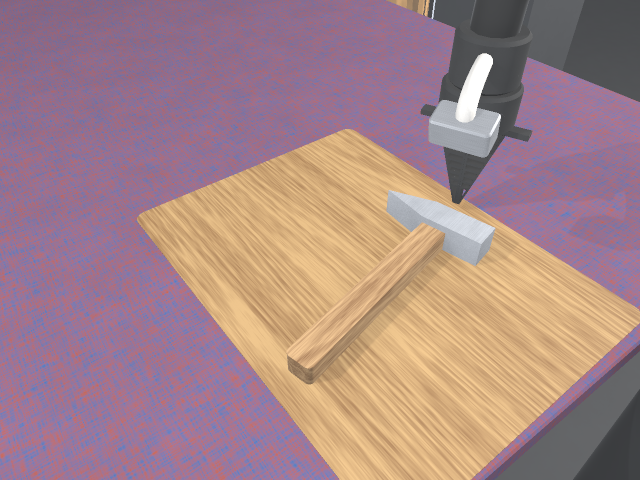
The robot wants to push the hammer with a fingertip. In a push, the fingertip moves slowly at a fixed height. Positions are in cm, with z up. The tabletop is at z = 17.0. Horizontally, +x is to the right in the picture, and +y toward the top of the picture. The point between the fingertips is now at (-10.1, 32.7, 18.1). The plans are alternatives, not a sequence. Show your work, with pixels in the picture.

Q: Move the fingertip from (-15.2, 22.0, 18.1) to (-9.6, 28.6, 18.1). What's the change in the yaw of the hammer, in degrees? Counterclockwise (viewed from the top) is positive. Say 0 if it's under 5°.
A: Center of mass: (436, 233)
Path: (424, 272) to (470, 224)
Looking along the push, its line passes 1.8 cm right of the center of mass.
Pushing on the right turns it counterclockwise.
Answer: 33

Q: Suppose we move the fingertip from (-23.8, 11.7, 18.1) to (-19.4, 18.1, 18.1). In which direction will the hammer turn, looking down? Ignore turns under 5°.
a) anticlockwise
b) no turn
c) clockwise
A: Center of mass: (436, 233)
Path: (332, 369) to (382, 304)
The line of the push goes through the center of mass.
That leaves almost no lever to turn it.
Answer: b

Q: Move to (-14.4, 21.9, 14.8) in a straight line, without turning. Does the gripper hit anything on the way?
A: Path of the gripper's tip: (457, 200) to (429, 296)
Height above the table: 1.1 cm to -2.2 cm
After 3.3 cm, a finger hits the hammer at (441, 203).
Answer: Yes.

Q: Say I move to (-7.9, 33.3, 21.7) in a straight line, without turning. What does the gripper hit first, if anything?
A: Path of the gripper's tip: (457, 200) to (483, 168)
Height above the table: 1.1 cm to 4.7 cm
Nothing is in the way.
Answer: Nothing
